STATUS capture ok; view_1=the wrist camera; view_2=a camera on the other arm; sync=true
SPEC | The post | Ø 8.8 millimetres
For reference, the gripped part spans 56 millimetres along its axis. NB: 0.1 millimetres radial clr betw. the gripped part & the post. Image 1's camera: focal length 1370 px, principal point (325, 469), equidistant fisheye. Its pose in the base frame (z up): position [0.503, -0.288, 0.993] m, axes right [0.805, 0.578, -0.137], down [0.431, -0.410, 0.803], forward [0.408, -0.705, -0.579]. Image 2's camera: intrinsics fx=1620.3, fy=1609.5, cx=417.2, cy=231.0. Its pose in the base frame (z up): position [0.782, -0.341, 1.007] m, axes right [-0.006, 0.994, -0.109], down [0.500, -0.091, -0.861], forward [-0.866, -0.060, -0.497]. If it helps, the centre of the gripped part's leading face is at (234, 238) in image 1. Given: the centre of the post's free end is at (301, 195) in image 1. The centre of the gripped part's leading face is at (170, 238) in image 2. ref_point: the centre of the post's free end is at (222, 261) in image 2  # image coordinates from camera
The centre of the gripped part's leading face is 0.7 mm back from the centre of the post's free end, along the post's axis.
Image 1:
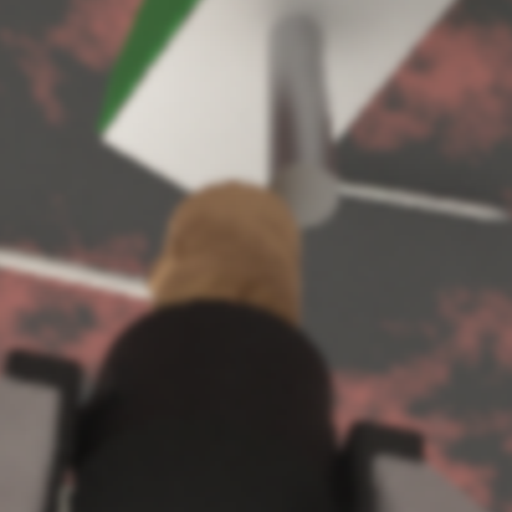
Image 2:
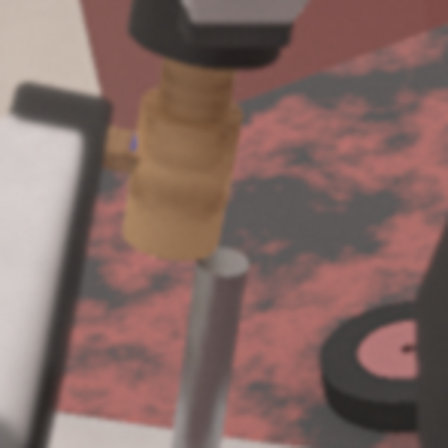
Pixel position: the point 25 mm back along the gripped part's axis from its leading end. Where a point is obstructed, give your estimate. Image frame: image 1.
(221, 345)
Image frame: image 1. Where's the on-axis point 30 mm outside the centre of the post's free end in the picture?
(307, 340)
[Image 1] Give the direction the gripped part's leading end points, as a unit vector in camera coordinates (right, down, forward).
[0.00, -0.60, 0.80]
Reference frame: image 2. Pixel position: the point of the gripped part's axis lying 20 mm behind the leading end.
(188, 130)
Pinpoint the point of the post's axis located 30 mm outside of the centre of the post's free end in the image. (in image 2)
(245, 100)
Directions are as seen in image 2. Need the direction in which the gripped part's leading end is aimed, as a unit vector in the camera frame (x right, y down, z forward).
[-0.22, 0.88, 0.43]
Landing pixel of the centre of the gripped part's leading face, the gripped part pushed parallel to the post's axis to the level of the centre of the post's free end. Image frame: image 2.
(169, 242)
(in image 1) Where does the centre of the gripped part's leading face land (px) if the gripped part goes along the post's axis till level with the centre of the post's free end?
(234, 235)
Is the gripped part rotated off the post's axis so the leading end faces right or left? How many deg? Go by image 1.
2° right
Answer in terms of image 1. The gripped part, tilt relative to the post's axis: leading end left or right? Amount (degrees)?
2° right
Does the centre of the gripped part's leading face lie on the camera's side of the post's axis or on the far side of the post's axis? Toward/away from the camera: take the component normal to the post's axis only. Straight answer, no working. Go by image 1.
far side
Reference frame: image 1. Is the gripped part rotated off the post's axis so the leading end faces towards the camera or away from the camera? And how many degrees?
4° away
